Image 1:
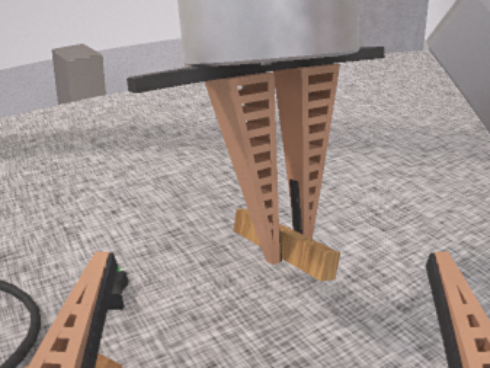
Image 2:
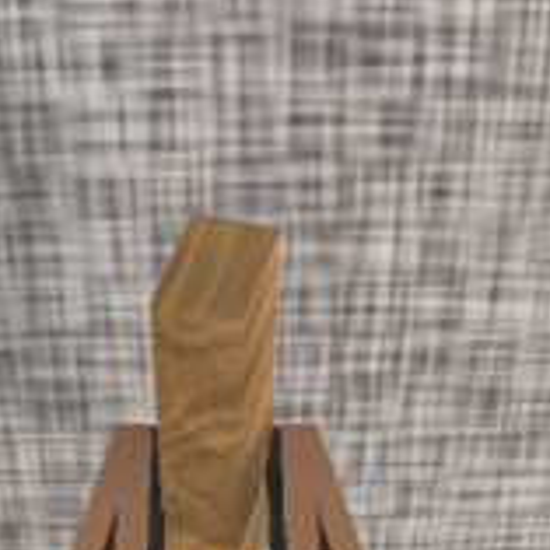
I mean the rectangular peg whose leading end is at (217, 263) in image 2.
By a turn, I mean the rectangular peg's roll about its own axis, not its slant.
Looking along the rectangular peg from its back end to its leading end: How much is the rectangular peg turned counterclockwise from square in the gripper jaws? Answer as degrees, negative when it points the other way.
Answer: 17
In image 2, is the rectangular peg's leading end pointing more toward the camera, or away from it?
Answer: Toward
